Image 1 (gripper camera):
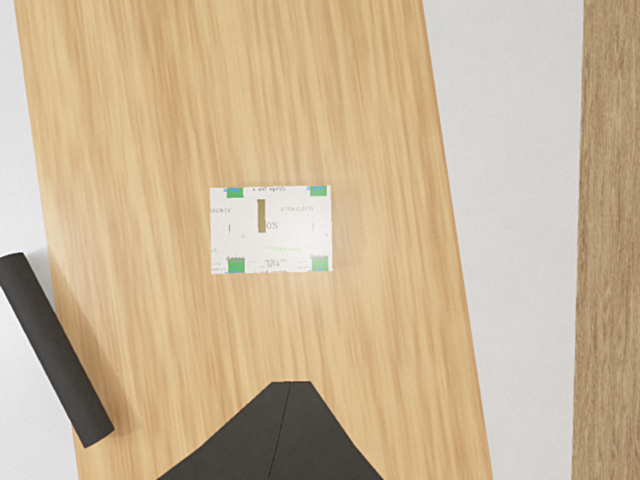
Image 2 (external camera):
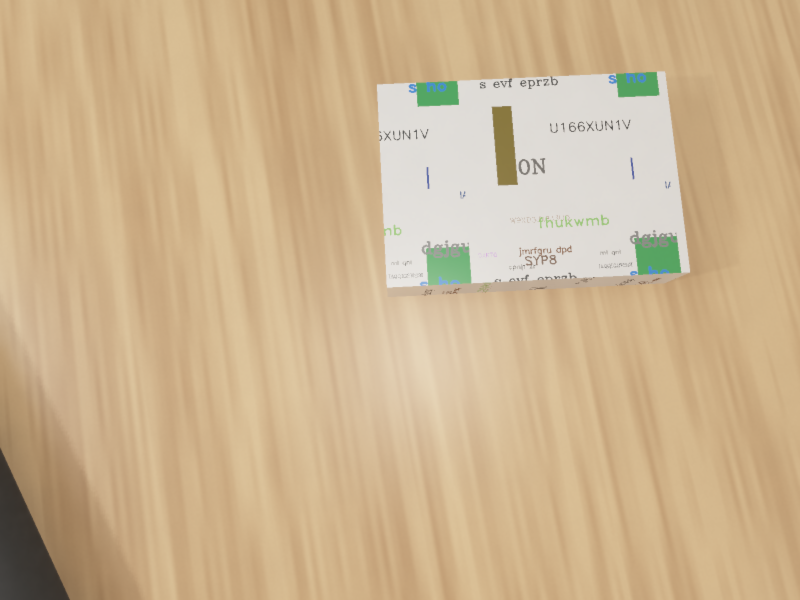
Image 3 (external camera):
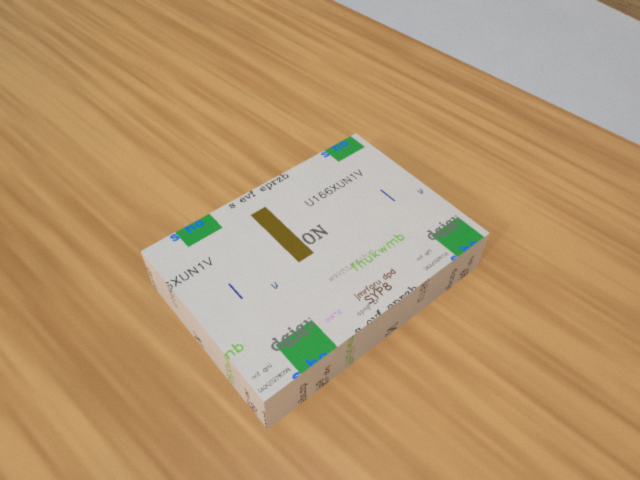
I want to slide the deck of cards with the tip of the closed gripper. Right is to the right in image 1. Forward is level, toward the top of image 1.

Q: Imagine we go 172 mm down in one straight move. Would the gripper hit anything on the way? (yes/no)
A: yes
